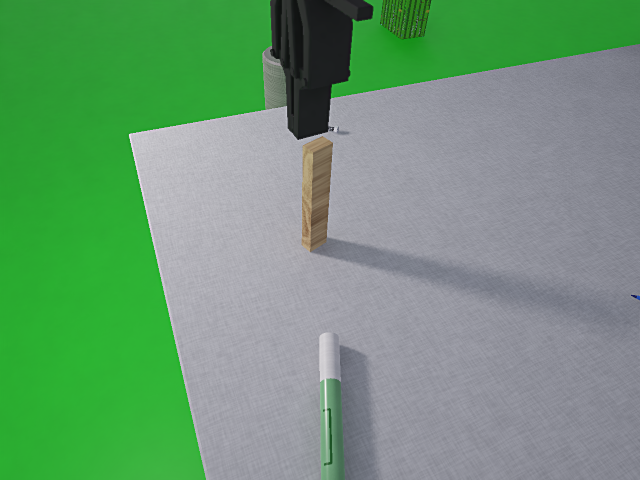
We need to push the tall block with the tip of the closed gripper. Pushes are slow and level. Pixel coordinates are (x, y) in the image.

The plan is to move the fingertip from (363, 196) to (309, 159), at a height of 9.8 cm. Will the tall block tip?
Yes

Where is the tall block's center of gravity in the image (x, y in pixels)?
(315, 199)
